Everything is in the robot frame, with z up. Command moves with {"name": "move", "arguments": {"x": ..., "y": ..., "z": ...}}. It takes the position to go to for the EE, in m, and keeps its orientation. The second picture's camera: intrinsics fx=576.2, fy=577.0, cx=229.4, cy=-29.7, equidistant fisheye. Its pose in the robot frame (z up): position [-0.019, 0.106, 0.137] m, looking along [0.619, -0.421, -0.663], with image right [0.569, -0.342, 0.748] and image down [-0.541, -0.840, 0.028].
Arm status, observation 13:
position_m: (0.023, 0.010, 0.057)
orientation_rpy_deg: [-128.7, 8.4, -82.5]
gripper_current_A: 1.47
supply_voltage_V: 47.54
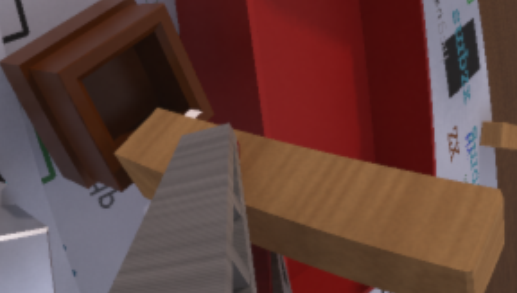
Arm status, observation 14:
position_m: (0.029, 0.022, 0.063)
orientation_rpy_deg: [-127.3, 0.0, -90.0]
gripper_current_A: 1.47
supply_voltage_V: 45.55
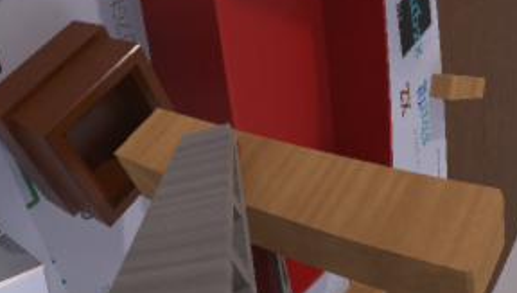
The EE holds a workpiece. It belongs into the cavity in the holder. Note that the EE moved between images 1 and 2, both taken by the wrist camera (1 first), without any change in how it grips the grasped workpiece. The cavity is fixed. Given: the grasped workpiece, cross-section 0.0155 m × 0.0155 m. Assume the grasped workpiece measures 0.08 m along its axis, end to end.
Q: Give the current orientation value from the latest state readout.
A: [-127.3, 0.0, -90.0]
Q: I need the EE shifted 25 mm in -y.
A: {"name": "move", "arguments": {"x": 0.029, "y": -0.003, "z": 0.063}}
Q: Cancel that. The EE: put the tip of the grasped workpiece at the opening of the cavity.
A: {"name": "move", "arguments": {"x": 0.029, "y": 0.024, "z": 0.055}}
